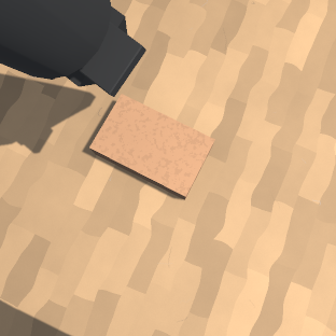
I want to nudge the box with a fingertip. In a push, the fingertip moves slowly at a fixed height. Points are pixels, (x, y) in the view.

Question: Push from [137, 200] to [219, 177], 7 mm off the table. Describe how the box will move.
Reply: It slides, and turns counterclockwise by about 25° (seen from above).
